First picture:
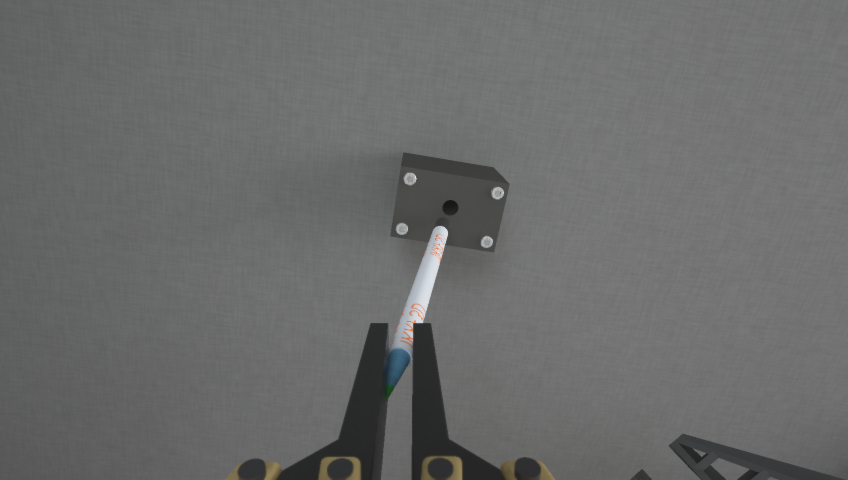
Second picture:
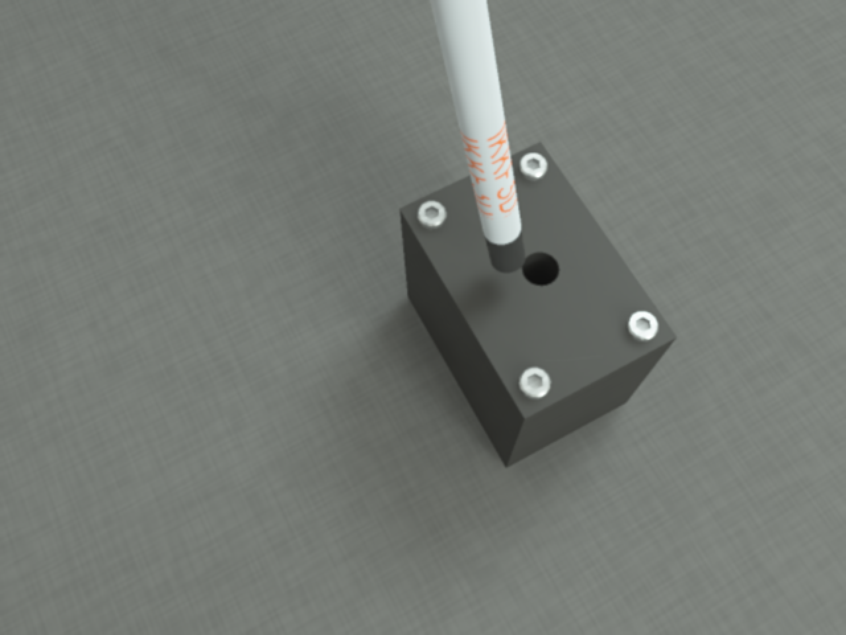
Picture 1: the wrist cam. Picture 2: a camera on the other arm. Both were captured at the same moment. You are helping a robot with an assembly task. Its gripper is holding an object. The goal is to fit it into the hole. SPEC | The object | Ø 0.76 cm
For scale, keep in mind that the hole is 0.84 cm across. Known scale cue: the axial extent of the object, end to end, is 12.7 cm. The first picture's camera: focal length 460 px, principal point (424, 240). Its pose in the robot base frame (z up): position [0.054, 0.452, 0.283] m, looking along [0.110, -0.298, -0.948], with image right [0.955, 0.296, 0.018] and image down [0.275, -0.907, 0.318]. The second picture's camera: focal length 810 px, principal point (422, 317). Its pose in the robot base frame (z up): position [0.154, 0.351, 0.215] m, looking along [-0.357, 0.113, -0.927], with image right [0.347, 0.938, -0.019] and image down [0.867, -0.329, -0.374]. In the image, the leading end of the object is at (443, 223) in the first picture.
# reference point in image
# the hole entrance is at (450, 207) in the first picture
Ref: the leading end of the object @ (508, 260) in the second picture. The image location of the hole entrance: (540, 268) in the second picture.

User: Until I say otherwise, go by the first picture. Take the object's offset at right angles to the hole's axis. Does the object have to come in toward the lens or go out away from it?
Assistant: in
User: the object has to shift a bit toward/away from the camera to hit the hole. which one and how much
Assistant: toward, 5.5 mm
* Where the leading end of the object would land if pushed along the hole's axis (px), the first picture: (442, 220)
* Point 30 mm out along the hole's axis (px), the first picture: (455, 224)
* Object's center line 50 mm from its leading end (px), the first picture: (429, 267)
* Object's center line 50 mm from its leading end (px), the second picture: (477, 101)
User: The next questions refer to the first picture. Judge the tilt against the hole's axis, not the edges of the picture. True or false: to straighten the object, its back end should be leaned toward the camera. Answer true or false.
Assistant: true
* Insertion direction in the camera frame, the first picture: [-0.02, -0.32, 0.95]
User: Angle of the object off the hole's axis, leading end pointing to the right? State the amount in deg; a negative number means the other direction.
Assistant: 11
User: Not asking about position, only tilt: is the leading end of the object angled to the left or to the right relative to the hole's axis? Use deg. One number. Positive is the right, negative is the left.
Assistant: 11
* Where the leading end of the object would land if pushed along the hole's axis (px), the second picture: (505, 273)
